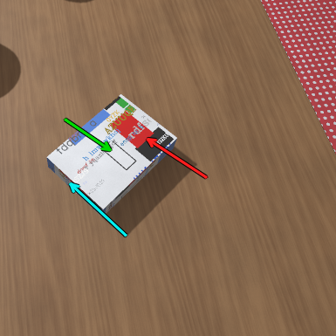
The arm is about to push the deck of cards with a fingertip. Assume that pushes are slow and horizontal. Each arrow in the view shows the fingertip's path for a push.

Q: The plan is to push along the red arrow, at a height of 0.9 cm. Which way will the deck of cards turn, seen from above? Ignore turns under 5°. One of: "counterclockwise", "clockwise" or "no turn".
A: counterclockwise
